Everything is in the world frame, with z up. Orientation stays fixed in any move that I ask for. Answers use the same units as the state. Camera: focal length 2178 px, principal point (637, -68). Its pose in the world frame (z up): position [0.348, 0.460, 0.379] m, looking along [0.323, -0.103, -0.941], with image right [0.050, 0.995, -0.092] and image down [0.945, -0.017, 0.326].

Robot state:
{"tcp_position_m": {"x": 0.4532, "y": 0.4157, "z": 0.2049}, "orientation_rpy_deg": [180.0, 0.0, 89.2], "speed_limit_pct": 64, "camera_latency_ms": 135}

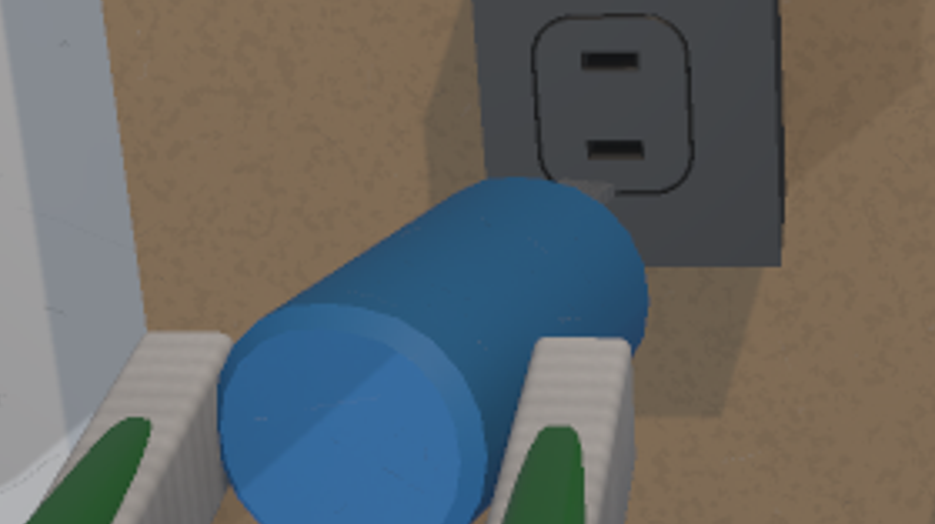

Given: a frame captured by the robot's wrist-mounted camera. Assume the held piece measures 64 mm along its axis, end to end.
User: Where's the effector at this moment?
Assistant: {"x": 0.4532, "y": 0.4157, "z": 0.2049}
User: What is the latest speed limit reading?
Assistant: 64%
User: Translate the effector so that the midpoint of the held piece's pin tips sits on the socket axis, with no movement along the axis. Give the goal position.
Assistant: {"x": 0.4532, "y": 0.4144, "z": 0.2049}
